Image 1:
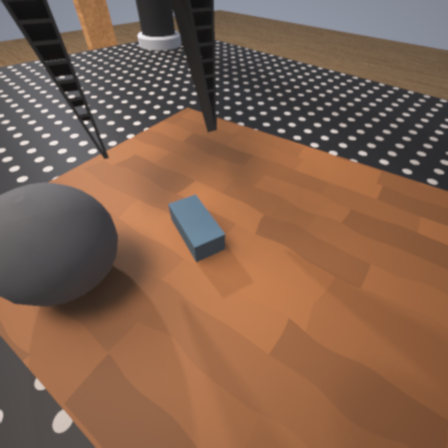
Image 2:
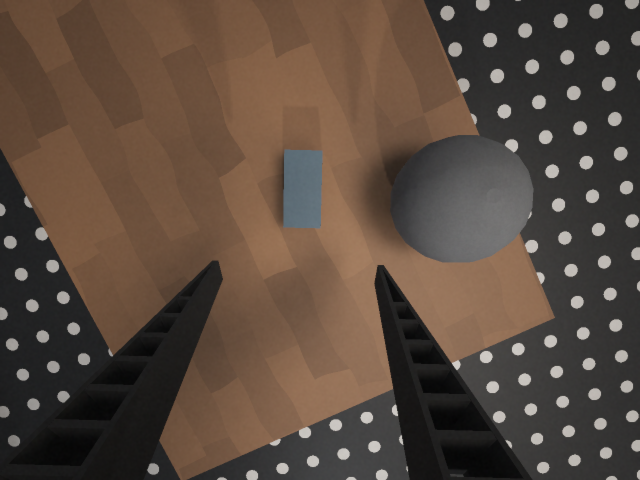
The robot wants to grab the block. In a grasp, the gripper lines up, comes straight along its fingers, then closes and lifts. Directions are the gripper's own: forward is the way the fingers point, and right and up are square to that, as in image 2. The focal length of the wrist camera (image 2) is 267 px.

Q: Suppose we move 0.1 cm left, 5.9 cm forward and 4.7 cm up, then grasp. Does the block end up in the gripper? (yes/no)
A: no

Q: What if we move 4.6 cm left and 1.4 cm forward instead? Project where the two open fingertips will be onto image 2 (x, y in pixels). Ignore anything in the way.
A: (139, 249) and (280, 253)

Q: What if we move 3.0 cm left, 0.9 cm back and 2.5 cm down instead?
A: (164, 319) and (311, 323)

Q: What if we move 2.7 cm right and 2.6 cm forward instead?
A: (286, 240) and (419, 243)

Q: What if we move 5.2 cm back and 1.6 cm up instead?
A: (147, 352) and (413, 360)

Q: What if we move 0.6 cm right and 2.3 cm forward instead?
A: (246, 242) and (381, 246)

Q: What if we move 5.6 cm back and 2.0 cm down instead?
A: (177, 425) and (393, 431)
